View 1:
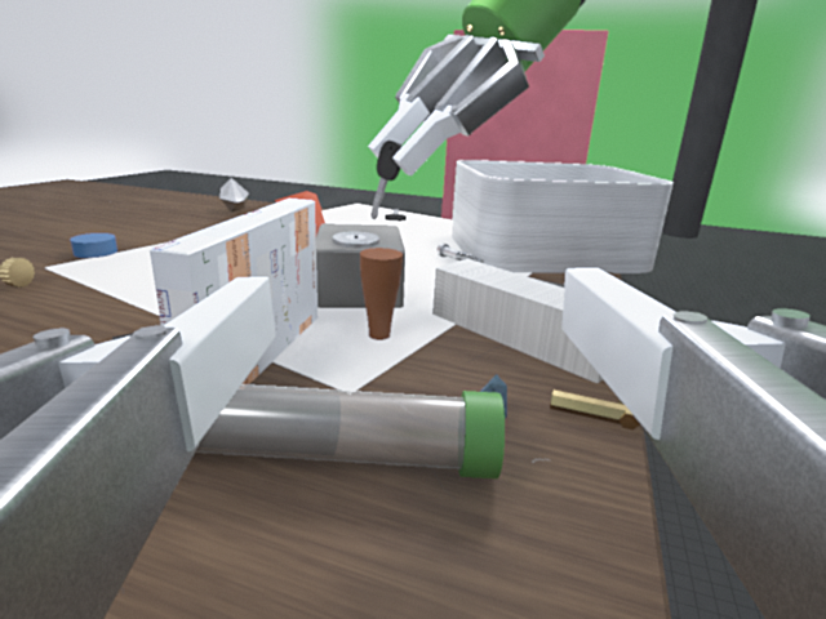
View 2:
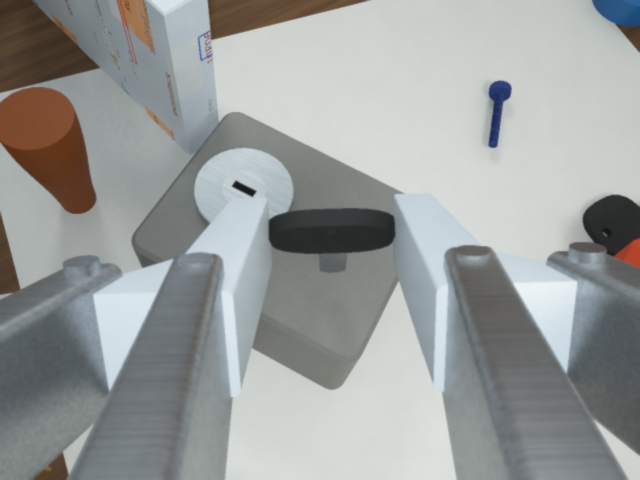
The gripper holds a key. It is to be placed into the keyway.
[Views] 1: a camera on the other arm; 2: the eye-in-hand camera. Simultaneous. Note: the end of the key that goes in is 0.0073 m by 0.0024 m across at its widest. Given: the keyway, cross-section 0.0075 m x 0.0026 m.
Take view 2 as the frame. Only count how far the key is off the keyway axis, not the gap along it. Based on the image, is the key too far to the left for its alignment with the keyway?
No

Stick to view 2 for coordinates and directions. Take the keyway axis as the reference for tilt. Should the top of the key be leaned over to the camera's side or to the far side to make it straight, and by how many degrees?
To the far side, 13 degrees.

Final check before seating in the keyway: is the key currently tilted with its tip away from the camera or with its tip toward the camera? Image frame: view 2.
It is tilted with its tip 13° away from the camera.

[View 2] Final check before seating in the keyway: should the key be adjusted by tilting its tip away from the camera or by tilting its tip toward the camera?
It should be adjusted by tilting its tip 13° toward the camera.

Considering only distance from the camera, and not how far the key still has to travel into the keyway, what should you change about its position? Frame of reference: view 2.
Move it farther from the camera

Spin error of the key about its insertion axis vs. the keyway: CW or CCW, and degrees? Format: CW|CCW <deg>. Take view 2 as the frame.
CCW 29

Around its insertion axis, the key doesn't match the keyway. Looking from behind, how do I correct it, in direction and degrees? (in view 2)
Clockwise by 29°

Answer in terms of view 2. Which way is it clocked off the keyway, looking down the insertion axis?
Counterclockwise

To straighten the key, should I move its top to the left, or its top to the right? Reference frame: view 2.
Top to the right

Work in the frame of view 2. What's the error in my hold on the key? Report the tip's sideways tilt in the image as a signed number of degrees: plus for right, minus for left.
6°

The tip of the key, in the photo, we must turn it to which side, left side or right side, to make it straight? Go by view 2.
left
